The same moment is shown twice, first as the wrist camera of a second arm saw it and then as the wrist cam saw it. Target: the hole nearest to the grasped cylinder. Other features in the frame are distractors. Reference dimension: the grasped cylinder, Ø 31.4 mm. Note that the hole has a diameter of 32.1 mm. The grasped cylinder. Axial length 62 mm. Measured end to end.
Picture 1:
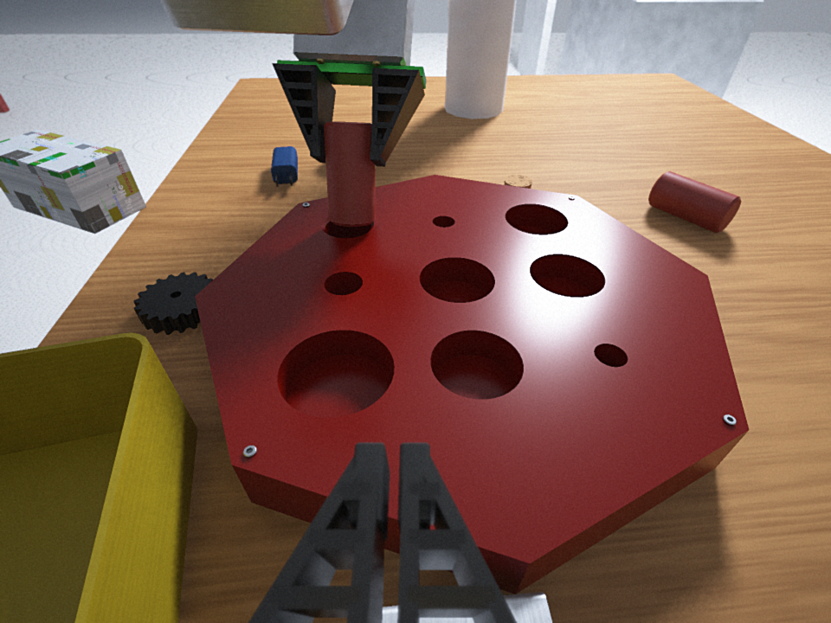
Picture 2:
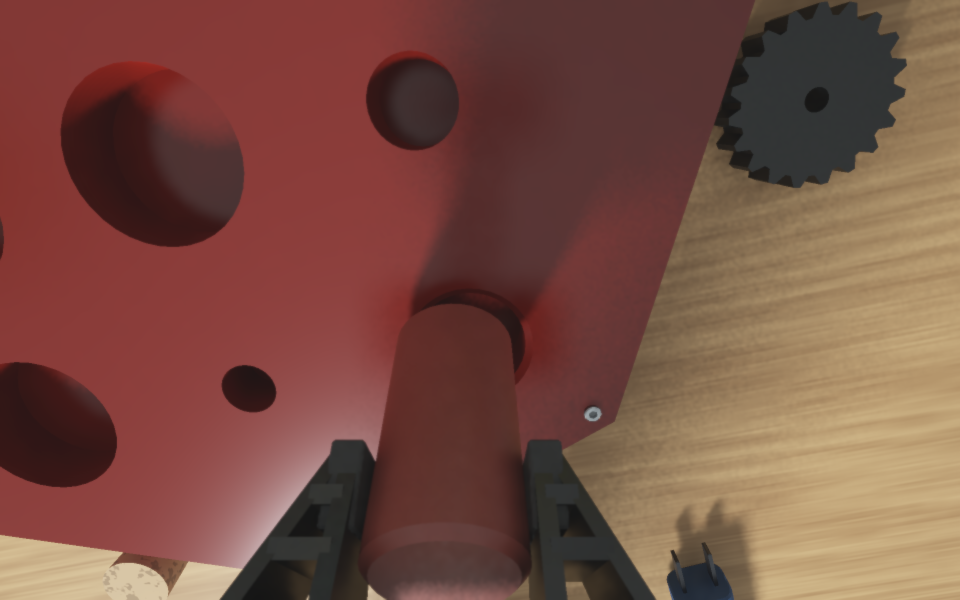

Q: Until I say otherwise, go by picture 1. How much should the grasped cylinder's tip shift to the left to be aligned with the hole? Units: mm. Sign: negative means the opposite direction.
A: +3.2

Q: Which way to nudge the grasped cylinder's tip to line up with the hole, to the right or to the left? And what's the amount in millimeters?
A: Left, 3.2 mm

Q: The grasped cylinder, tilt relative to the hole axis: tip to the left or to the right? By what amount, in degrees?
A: Left, 4°

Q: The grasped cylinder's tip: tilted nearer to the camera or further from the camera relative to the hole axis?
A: Nearer

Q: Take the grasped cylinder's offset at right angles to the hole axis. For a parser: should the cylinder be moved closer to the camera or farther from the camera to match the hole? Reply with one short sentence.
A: It should be moved farther from the camera.
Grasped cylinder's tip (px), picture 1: [352, 221]
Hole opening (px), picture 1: [348, 224]
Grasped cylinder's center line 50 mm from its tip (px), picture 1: [349, 143]
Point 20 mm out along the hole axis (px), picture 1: [345, 197]
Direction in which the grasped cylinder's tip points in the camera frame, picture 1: [-0.03, 0.90, 0.42]
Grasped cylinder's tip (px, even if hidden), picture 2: [454, 344]
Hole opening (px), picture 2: [470, 348]
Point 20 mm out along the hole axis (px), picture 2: [468, 383]
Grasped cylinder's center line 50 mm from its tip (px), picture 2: [447, 515]
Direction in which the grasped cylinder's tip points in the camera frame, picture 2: [-0.01, -0.60, 0.80]
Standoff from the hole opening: 4.1 mm
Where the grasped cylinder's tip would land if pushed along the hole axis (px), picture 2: [455, 338]
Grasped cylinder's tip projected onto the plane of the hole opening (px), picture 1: [352, 227]

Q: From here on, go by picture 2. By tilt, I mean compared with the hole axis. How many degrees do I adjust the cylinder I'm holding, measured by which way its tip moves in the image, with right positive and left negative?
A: 2°

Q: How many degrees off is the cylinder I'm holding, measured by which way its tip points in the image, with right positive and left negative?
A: -2°
